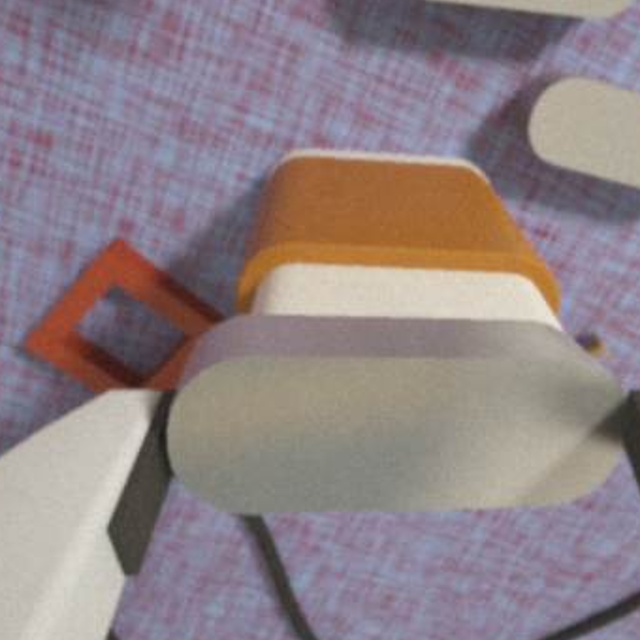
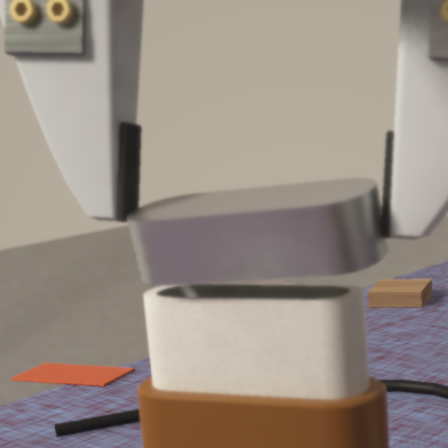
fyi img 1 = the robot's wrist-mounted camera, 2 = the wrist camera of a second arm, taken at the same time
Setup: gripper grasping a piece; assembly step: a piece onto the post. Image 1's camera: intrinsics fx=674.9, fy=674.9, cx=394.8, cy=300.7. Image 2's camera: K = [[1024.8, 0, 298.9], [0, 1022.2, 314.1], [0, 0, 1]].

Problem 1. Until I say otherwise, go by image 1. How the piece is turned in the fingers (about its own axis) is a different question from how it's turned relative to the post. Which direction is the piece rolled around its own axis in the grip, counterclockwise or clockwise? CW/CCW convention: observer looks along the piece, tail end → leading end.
clockwise
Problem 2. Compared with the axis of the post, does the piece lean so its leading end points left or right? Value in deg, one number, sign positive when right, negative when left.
-6
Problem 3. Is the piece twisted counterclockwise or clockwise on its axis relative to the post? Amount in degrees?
clockwise, 1°
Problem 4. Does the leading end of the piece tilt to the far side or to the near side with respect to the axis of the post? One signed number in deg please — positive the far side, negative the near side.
+8
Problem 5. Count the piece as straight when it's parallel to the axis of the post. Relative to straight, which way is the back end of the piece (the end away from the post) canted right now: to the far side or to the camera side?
Camera side
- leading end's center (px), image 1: (392, 384)
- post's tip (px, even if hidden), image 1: (413, 372)
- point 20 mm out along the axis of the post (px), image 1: (432, 468)
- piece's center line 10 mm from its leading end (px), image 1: (405, 421)
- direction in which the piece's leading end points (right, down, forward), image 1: [-0.16, -0.31, 0.94]
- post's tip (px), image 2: (250, 291)
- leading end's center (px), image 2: (261, 265)
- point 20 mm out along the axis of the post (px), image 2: (243, 193)
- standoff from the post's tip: 0.0058 m
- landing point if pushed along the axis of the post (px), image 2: (263, 293)
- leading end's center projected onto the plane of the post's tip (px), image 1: (388, 361)
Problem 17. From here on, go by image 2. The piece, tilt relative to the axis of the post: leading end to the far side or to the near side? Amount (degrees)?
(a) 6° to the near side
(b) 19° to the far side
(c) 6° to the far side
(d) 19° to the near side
c
